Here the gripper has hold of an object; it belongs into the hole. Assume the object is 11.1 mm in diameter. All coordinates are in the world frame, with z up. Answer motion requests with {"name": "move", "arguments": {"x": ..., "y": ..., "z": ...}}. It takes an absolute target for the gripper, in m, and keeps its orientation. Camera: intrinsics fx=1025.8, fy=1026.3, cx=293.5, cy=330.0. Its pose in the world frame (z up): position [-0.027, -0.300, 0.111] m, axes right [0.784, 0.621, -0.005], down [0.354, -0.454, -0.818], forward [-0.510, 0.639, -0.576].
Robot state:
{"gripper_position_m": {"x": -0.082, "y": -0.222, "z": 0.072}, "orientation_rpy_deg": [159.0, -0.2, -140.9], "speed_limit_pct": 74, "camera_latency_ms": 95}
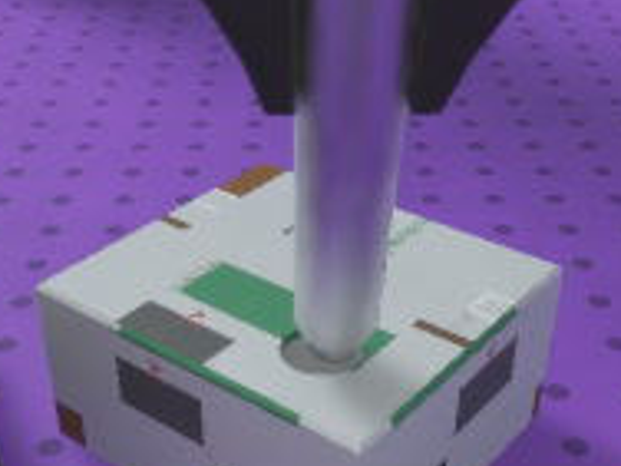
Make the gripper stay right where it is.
{"name": "move", "arguments": {"x": -0.082, "y": -0.222, "z": 0.072}}
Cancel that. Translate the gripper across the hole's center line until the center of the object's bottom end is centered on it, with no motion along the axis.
{"name": "move", "arguments": {"x": -0.084, "y": -0.222, "z": 0.072}}
